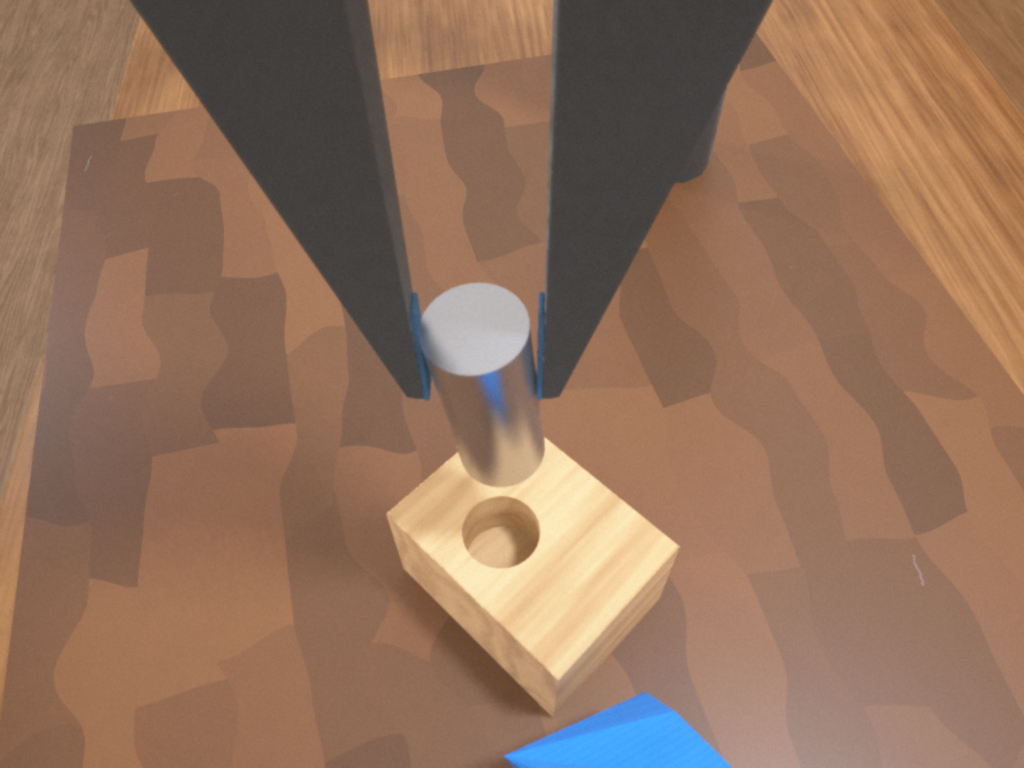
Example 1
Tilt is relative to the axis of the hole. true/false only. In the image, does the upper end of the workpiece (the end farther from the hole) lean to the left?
true
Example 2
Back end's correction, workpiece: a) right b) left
a
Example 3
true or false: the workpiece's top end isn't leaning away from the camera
true
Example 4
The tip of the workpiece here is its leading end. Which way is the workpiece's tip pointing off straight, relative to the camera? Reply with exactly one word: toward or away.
away
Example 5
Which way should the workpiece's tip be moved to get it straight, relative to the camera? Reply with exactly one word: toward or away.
toward
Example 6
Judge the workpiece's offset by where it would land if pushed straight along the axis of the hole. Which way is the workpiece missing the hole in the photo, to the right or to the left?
It's missing it to the right.
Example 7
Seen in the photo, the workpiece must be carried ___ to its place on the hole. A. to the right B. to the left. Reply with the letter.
B
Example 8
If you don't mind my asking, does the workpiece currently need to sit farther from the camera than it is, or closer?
closer
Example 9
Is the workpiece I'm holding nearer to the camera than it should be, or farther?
It's farther than it should be.
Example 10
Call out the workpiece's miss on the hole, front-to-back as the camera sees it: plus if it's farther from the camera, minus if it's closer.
+5 mm
